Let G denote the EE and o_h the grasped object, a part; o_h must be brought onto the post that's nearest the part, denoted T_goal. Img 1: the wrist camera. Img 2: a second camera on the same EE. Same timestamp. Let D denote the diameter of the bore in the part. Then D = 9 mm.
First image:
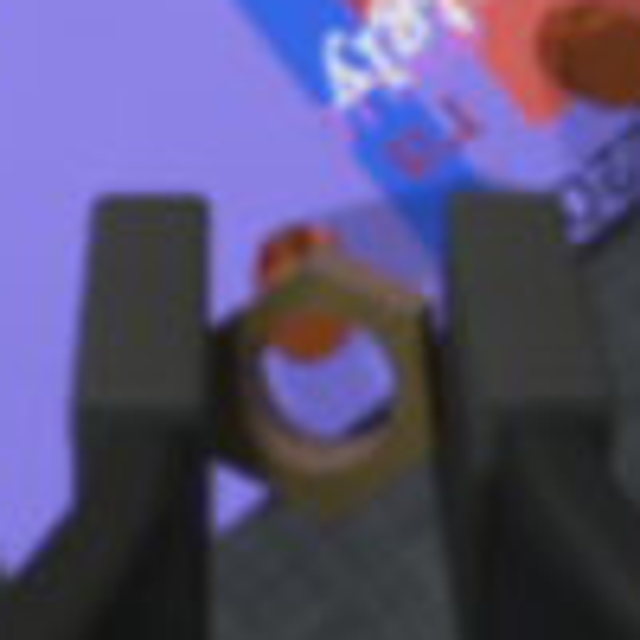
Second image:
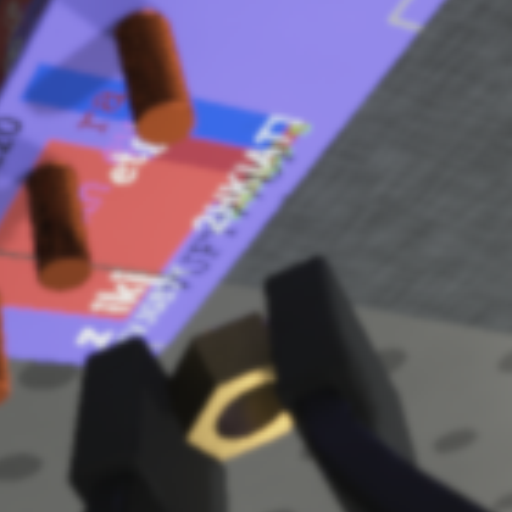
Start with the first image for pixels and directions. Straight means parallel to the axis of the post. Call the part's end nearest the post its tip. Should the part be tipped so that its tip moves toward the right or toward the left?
Its tip should move toward the left.
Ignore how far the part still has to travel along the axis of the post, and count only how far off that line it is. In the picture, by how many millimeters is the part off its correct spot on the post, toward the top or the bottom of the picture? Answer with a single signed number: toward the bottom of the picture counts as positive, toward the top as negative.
-3.6 mm
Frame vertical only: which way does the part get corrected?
Toward the bottom
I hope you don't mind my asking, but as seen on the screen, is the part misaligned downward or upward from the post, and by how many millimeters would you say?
Upward, 3.6 mm
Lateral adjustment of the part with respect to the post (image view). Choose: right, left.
Left
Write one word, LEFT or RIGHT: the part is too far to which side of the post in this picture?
RIGHT
